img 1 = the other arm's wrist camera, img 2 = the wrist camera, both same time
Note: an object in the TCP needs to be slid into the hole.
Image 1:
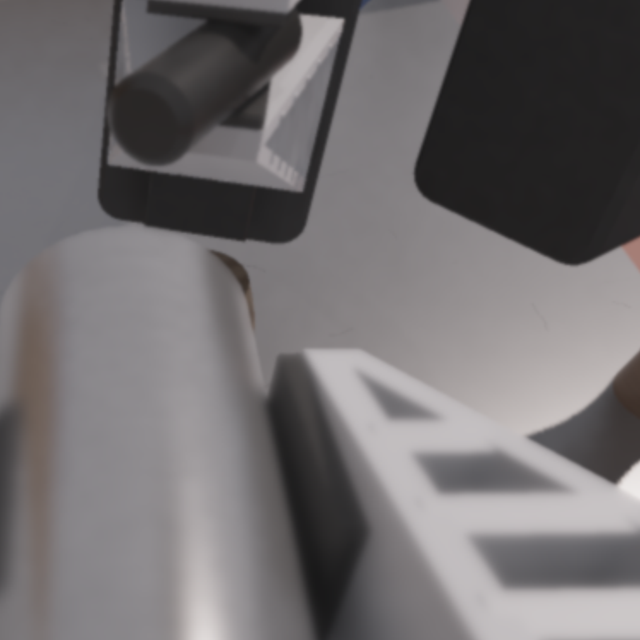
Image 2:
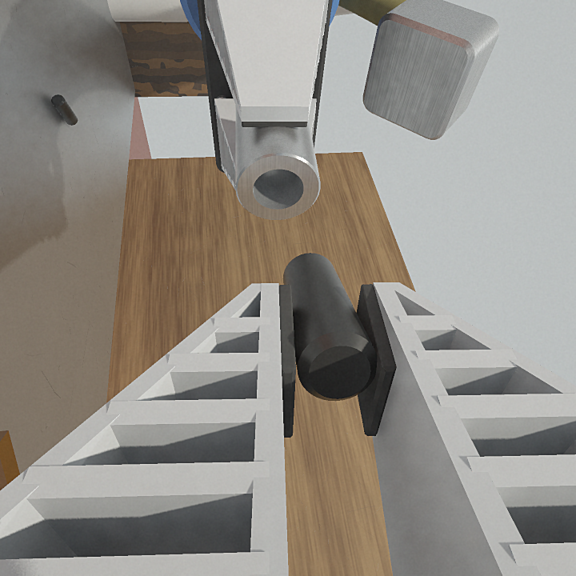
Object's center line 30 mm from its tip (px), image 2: (336, 362)
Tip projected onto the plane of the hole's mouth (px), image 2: (296, 181)
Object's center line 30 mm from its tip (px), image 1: (259, 34)
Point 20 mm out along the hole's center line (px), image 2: (284, 254)
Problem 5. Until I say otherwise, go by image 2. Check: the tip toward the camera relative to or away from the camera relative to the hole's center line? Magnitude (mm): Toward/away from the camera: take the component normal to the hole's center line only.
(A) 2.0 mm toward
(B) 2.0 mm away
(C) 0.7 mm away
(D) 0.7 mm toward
A
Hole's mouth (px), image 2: (278, 190)
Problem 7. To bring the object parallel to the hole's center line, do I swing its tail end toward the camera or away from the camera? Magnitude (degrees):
Away, 30 degrees
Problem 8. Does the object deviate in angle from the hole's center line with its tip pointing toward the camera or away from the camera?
Away
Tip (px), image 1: (144, 124)
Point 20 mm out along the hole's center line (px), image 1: (117, 199)
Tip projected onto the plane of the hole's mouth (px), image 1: (158, 290)
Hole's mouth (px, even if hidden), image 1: (121, 329)
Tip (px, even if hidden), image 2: (308, 275)
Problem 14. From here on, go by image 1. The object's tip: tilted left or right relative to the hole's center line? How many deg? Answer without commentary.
Left, 30 degrees
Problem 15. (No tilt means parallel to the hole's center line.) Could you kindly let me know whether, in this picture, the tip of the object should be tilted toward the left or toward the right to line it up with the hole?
The tip should be tilted toward the right.
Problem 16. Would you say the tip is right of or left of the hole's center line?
Right
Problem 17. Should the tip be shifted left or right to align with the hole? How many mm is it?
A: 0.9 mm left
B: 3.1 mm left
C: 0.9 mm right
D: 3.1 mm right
B
